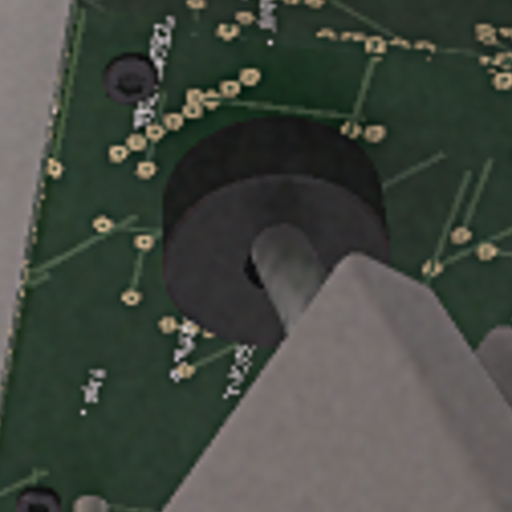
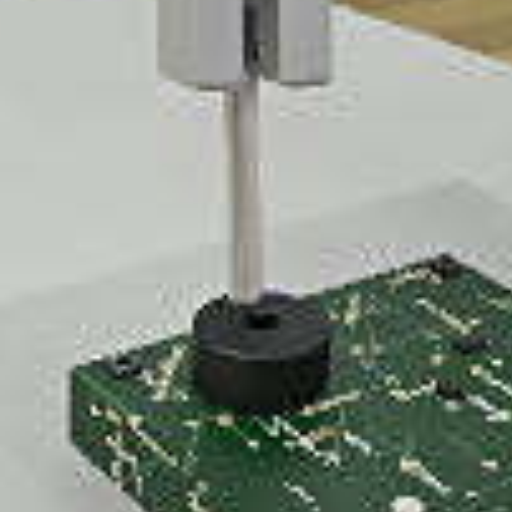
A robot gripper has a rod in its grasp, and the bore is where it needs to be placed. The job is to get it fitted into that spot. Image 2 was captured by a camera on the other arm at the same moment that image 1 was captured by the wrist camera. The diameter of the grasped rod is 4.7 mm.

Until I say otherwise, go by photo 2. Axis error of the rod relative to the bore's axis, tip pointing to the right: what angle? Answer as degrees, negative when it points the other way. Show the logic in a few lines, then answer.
Tip at (244, 297)
20 mm back along its center line: (241, 152)
If it were straight, that would be at (251, 163)
The difference has a component of 10.4 px to the left
At about 7.49 px/mm, that's 10.4 / 7.49 = 1.4 mm
Its tail end leans asin(1.4 / 20) = 4° that way, so its tip points to the right
Answer: 4

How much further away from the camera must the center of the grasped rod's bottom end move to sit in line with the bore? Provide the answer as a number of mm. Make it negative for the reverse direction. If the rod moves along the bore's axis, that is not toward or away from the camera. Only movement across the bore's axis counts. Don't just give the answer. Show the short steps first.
Photo 2: tip at (244, 297), bore at (262, 321)
Photo 1: tip at (280, 250), bore at (275, 267)
Let g be the gap along the axis, d the offset away from photo 2's camera, and s the offset to the right in photo 2
s ≈ -2.6 mm
In photo 2 it looks 3.2 mm out along the axis: 0.88 g + 0.48 d = 3.2
In photo 1 it looks -1.4 mm out along the axis: 0.62 g - 0.47 d + 0.63 s = -1.4
Solving: g = 2.3 mm, d = 2.5 mm
Answer: -2.5

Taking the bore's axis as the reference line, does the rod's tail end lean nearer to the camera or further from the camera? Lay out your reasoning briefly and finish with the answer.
If it were straight, the rod would be seen about 62° from end-on
It's seen about 78° from end-on
Its tail end leans 78 - 62 = 16° further from the camera, so its tip points nearer to the camera
Answer: further
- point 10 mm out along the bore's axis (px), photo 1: (280, 343)
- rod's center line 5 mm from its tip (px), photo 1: (293, 275)
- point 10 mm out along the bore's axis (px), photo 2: (265, 255)
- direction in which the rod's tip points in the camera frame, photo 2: [0.01, 0.99, 0.12]
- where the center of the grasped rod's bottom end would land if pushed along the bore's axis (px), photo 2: (243, 312)
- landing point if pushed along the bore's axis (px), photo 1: (278, 233)

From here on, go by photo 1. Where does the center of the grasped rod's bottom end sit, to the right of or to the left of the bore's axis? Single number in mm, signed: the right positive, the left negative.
0.5

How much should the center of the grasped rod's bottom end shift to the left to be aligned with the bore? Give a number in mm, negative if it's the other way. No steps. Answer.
0.5
